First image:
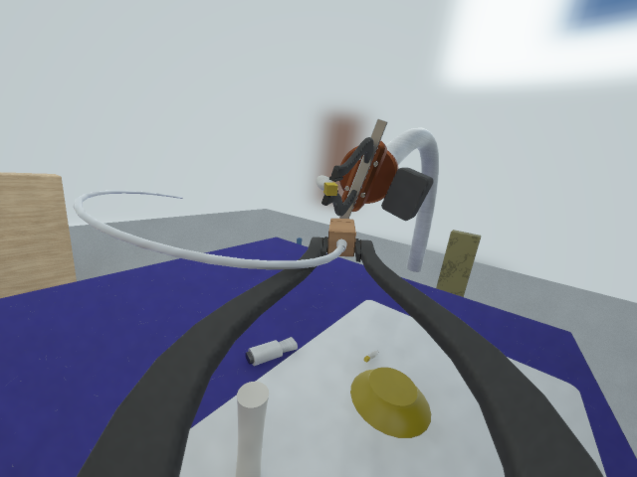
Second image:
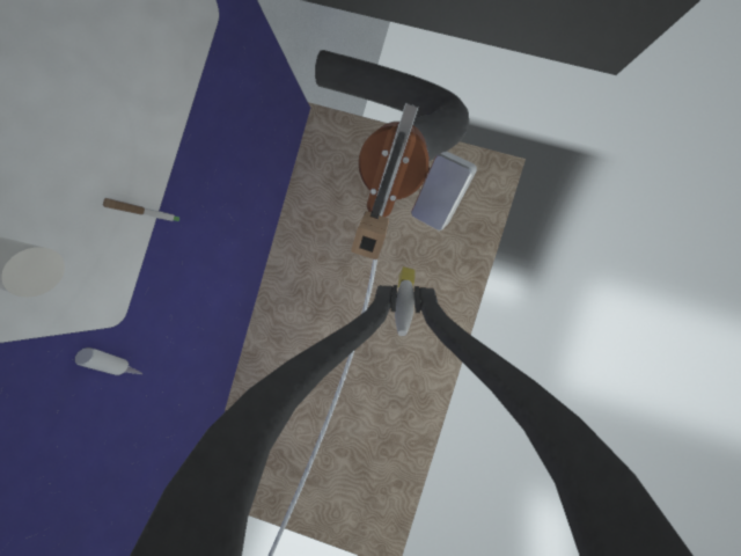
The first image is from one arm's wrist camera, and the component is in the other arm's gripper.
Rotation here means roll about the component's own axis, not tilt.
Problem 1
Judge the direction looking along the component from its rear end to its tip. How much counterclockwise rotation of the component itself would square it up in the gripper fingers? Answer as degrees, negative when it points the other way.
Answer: 15
